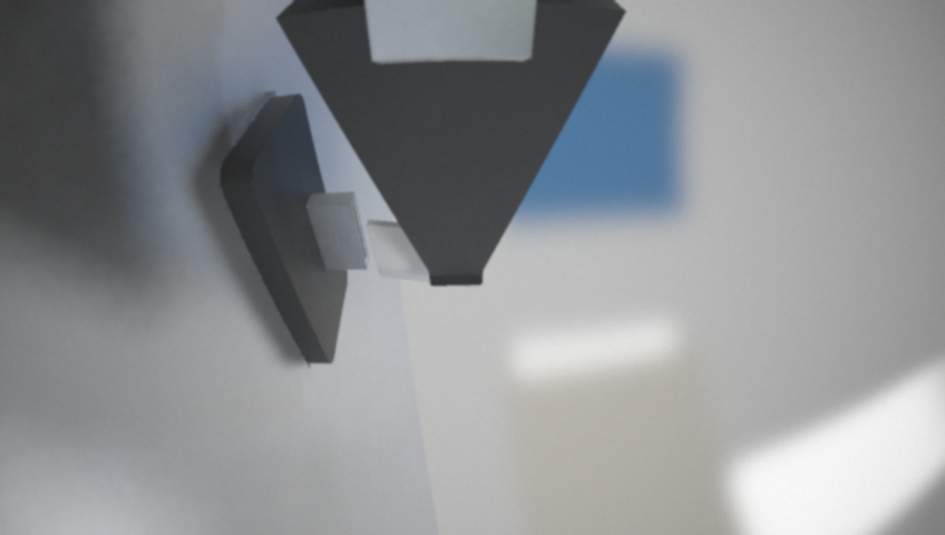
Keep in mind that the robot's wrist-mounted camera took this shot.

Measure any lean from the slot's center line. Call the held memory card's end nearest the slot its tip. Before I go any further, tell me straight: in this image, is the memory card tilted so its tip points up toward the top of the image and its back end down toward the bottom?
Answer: Yes
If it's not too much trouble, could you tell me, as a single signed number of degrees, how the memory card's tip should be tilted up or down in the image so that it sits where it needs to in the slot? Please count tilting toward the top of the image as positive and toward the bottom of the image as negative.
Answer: -7°
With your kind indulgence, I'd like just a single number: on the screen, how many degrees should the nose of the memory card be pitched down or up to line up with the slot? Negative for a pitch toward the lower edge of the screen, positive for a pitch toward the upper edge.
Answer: -7°
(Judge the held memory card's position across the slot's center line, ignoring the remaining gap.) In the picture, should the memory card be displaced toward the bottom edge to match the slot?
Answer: No
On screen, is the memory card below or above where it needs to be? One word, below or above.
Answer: below
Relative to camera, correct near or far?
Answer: Far
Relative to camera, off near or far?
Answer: Near
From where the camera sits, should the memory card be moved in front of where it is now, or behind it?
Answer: behind
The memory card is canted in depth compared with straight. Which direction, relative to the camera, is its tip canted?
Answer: Away from the camera
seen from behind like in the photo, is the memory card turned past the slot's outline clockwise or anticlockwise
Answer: anticlockwise
